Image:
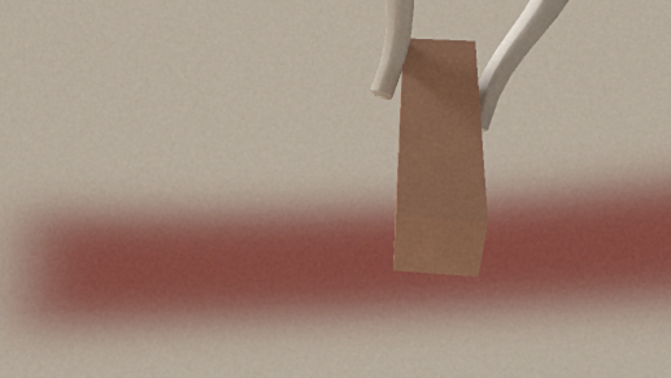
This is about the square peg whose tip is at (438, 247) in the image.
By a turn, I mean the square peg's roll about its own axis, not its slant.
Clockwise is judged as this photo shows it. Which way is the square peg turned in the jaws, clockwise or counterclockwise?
Counterclockwise
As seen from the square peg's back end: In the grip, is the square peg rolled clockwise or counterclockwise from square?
Clockwise
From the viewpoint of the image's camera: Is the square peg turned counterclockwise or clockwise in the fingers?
Counterclockwise
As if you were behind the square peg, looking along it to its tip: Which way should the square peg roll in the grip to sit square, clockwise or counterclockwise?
Counterclockwise
